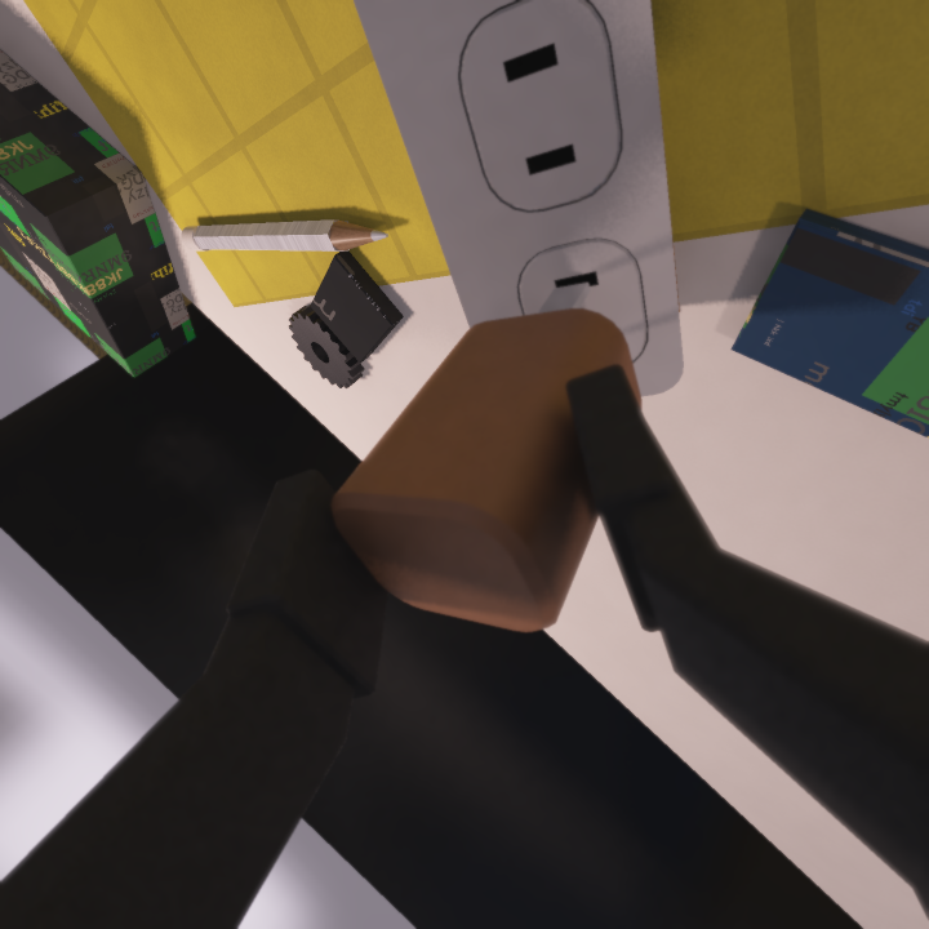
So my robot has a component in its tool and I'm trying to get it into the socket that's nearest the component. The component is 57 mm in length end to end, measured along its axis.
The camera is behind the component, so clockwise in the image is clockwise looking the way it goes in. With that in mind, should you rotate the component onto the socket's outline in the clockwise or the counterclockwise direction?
Rotate it in the clockwise direction.
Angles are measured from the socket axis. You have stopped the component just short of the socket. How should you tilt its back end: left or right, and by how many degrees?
Right, 14°
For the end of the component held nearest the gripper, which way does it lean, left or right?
left
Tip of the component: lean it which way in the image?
Left
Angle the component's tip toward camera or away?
away
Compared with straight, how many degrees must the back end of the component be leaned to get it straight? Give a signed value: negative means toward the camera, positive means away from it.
-5°
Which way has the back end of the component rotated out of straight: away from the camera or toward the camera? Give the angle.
Away from the camera, 5°
